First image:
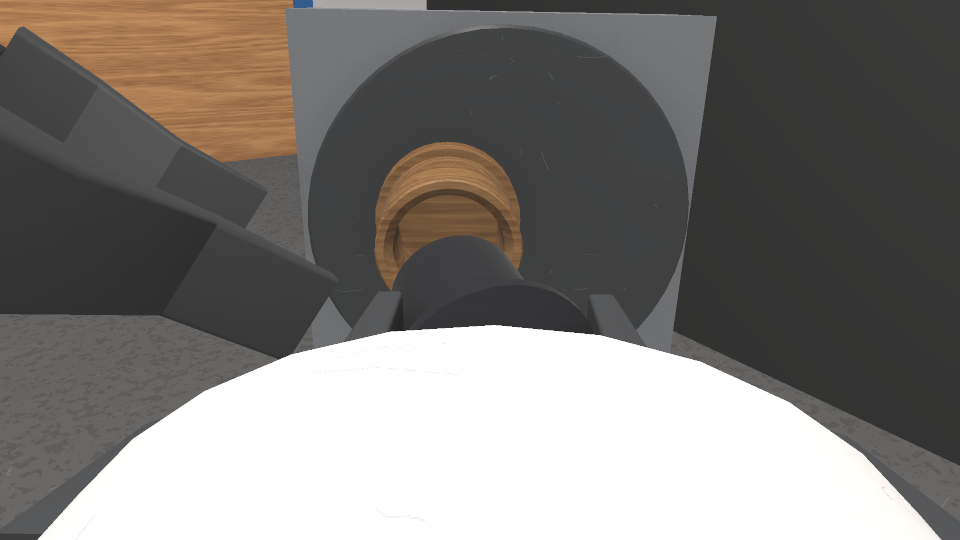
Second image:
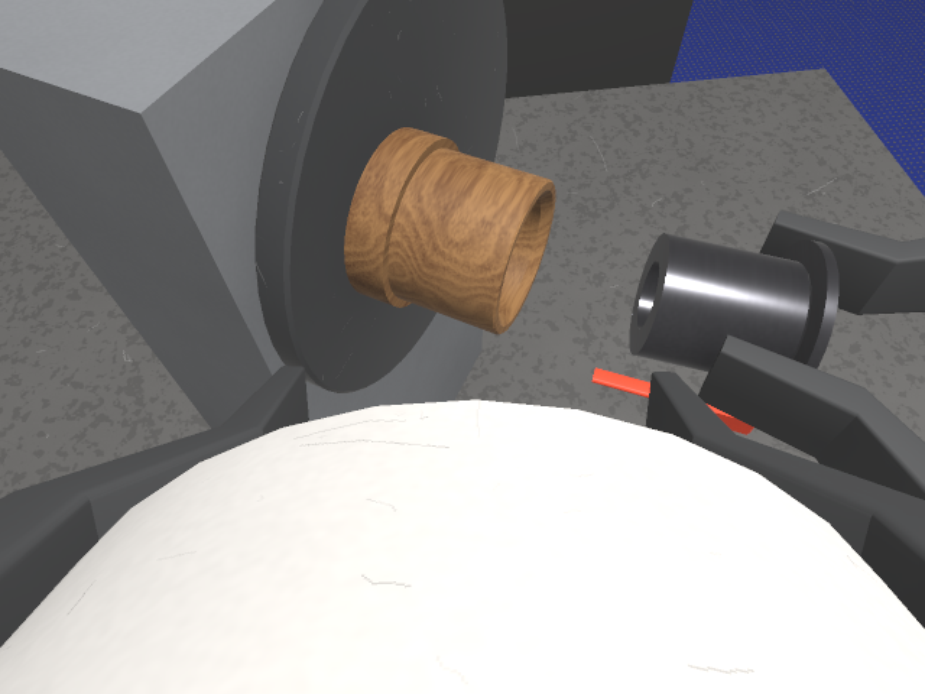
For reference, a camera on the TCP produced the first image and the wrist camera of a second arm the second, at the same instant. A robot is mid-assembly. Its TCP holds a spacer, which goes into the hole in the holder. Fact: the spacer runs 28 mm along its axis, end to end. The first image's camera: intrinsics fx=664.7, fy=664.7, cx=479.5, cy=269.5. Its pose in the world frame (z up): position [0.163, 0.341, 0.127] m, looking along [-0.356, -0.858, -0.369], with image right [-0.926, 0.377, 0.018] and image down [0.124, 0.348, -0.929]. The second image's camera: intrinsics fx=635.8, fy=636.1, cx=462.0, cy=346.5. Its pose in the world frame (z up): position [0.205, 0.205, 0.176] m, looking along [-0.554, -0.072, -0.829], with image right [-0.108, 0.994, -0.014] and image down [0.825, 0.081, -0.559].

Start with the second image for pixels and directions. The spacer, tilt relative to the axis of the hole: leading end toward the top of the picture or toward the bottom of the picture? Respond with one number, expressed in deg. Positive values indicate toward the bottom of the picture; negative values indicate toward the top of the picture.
6
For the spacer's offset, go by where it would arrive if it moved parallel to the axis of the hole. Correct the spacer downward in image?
Yes
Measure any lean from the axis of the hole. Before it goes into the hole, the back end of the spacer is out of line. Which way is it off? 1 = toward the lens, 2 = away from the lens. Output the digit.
2
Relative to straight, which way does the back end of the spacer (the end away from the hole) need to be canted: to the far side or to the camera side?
Camera side
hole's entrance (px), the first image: x=449, y=252
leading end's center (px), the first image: x=455, y=294
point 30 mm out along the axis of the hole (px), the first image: x=450, y=307
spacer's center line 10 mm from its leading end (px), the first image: x=468, y=321
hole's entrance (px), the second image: x=526, y=260
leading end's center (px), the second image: x=647, y=294
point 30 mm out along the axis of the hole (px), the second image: x=667, y=307
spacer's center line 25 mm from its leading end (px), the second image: x=773, y=322
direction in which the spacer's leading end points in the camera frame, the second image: [-0.97, -0.22, 0.06]
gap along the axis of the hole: 26 mm
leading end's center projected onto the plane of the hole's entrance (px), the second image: x=528, y=254
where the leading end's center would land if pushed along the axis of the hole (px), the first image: x=453, y=249
